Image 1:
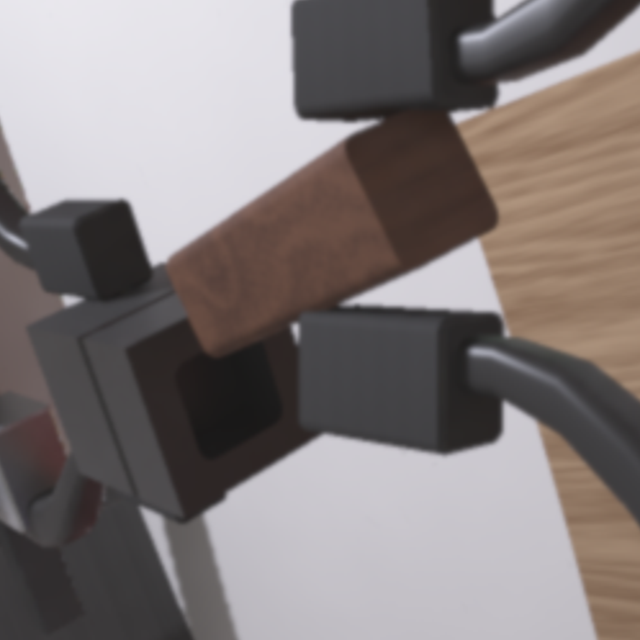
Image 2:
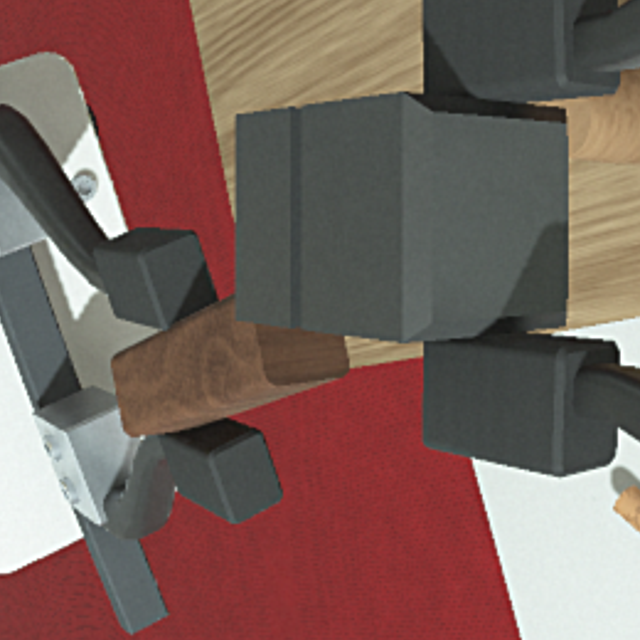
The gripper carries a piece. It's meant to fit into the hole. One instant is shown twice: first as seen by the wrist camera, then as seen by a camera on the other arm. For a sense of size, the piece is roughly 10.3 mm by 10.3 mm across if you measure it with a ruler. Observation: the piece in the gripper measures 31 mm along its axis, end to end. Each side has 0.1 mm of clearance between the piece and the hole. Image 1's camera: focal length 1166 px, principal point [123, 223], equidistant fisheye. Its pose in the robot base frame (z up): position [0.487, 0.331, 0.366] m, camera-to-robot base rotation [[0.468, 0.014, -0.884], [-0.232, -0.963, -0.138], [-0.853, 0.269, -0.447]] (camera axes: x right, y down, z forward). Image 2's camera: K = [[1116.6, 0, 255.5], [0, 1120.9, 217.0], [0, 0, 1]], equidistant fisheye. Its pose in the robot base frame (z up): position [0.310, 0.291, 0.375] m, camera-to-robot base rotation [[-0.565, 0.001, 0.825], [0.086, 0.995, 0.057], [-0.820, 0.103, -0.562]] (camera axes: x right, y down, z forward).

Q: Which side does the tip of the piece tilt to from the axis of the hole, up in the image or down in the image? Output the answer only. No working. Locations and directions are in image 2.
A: up

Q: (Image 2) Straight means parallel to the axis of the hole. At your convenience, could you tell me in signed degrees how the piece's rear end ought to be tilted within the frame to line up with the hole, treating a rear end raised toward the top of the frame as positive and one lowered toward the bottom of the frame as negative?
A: +18.4°

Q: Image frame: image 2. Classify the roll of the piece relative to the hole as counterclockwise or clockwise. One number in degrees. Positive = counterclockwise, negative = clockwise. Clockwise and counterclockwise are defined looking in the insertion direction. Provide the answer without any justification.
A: -1.7

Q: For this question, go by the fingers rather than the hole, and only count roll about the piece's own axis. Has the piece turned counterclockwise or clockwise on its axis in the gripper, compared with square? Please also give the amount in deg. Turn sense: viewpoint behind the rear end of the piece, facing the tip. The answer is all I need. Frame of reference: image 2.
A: 19.5 degrees counterclockwise

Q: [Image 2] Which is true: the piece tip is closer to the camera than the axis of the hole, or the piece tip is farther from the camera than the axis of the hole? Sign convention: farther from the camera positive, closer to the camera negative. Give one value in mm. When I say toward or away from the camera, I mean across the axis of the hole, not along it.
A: 2

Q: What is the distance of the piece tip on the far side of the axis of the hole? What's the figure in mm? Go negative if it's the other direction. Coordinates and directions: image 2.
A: 2

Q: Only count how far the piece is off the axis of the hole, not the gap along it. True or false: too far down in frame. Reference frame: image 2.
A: True

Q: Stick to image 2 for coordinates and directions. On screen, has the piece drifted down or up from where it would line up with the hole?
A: Down
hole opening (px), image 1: [230, 394]
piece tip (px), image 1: [230, 289]
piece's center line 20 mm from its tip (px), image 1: [341, 228]
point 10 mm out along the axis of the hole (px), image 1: [292, 408]
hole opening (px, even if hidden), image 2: [317, 217]
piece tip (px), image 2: [300, 330]
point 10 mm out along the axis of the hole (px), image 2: [257, 217]
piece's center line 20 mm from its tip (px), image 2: [200, 372]
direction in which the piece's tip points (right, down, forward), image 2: [0.53, -0.32, -0.79]
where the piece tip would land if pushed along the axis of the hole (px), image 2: [326, 333]
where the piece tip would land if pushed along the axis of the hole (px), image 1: [205, 286]

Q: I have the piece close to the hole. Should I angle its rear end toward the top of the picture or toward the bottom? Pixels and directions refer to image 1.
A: Bottom

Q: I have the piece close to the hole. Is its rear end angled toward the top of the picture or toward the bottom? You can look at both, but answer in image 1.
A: Top
